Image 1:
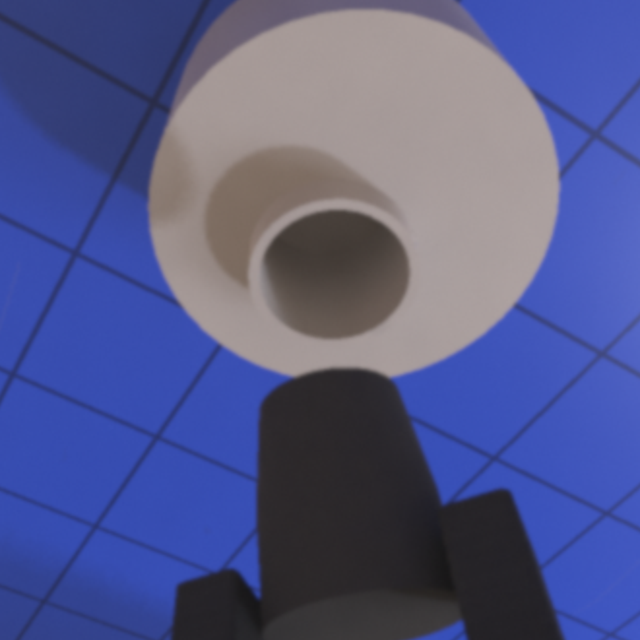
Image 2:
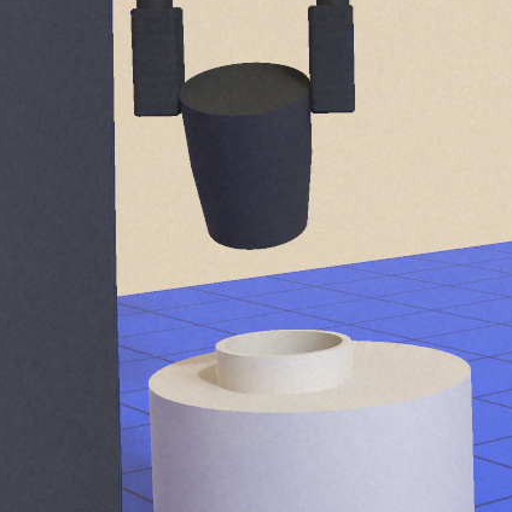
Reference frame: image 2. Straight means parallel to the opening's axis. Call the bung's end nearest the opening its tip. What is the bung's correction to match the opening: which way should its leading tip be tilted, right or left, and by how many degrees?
Left, 3 degrees
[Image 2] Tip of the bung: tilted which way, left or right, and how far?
3° to the right
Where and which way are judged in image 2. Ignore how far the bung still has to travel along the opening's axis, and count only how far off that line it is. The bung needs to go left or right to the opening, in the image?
Right
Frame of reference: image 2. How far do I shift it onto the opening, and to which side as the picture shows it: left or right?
5.0 mm to the right
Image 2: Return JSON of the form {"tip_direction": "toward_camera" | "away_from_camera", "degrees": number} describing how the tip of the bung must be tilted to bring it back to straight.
{"tip_direction": "toward_camera", "degrees": 21}
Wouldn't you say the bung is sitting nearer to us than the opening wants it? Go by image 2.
Yes
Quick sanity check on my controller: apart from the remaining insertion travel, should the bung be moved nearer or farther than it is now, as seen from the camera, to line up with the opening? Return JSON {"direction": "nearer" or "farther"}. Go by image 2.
{"direction": "farther"}
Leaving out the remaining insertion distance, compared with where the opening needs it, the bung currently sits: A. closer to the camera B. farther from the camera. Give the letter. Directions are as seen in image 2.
A
